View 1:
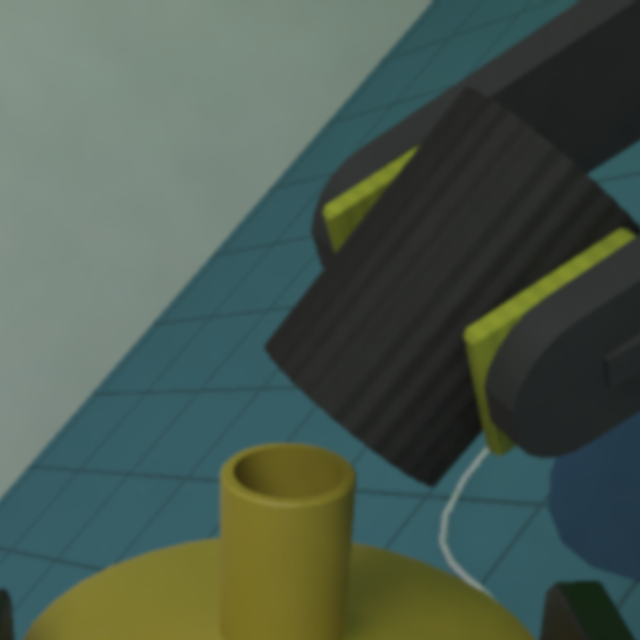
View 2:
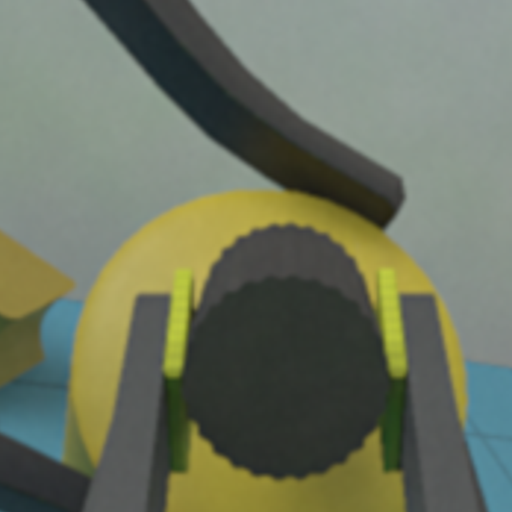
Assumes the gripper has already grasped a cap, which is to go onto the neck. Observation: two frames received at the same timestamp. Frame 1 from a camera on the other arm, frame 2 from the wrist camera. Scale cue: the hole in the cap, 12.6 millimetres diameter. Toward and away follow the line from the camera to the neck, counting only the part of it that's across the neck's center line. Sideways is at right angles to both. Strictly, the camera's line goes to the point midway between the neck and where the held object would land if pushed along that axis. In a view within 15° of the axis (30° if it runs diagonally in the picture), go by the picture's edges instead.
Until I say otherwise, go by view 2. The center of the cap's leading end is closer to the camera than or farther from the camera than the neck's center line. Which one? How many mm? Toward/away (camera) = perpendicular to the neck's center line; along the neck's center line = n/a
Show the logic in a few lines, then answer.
View 2: leading end at x=285, y=306, neck at x=306, y=299
View 1: leading end at x=349, y=415, neck at x=288, y=471
Let g be the gap along the axis, d the offset away from view 2's camera, and s the offset to the right in view 2
s ≈ -1.8 mm
In view 2 it looks -1.6 mm out along the axis: 0.44 g + 0.9 d + 0.01 s = -1.6
In view 1 it looks 4.7 mm out along the axis: 0.89 g - 0.07 d + 0.45 s = 4.7
Solving: g = 5.8 mm, d = -4.6 mm
Answer: 4.6 mm closer
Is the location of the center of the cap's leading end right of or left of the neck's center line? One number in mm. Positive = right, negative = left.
-1.8
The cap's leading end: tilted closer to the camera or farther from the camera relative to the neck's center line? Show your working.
Leading end at x=285, y=306
20 mm back along its center line: x=285, y=362
If it were straight, that would be at x=323, y=221
The difference has a component of 121.3 px closer to the camera
At about 9.75 px/mm, that's 121.3 / 9.75 = 12.4 mm
Its back end leans asin(12.4 / 20) = 38° that way, so its leading end points farther from the camera
Answer: Farther
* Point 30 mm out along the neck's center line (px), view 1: x=303, y=105
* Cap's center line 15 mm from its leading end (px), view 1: x=472, y=266
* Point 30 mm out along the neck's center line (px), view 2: x=368, y=170
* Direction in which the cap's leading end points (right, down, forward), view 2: [0.00, -0.04, 1.00]
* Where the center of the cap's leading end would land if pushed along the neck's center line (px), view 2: x=275, y=327
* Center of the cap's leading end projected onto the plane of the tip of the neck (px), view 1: x=345, y=479
